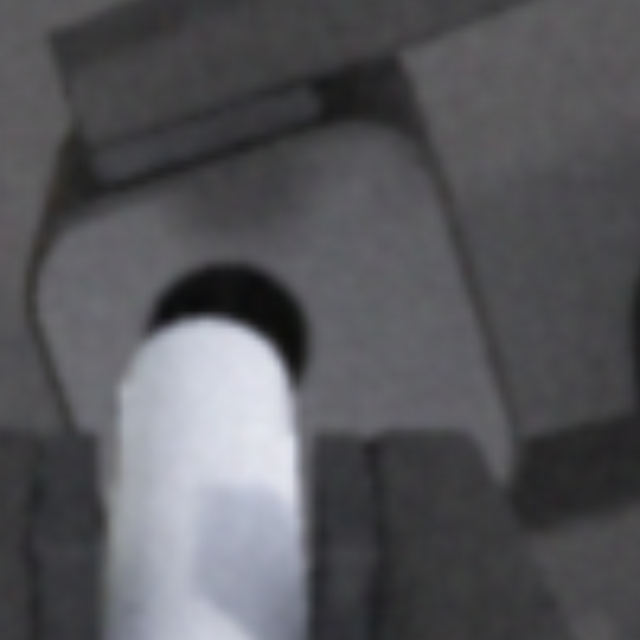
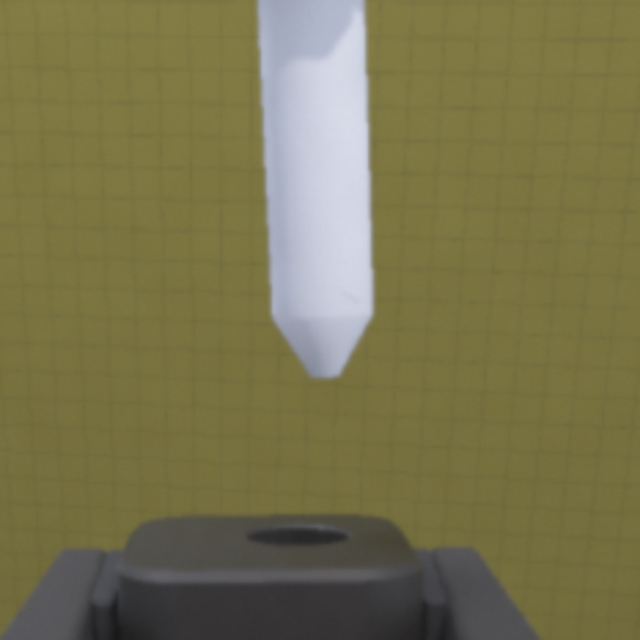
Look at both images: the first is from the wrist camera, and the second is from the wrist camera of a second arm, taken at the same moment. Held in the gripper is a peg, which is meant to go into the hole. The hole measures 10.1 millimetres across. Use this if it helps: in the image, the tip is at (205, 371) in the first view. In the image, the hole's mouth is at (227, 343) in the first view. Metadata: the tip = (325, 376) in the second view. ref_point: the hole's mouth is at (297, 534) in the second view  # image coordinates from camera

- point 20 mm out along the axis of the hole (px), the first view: (227, 433)
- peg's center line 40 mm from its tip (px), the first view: (204, 638)
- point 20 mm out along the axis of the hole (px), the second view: (297, 328)
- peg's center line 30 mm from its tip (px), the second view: (312, 43)
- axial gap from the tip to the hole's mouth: 15.5 mm
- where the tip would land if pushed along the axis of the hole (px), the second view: (324, 533)
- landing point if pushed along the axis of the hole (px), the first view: (207, 305)
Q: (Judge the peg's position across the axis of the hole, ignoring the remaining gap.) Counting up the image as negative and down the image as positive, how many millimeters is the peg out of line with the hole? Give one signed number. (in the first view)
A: -2.4 mm
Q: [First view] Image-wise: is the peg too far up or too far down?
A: Too far up
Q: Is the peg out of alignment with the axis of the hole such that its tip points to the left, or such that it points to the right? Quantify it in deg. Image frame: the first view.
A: 0 deg
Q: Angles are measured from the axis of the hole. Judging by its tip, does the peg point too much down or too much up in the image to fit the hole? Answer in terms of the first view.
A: up
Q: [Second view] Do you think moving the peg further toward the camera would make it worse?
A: No
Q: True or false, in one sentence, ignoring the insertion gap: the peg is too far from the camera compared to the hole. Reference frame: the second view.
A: True, it is too far from the camera.
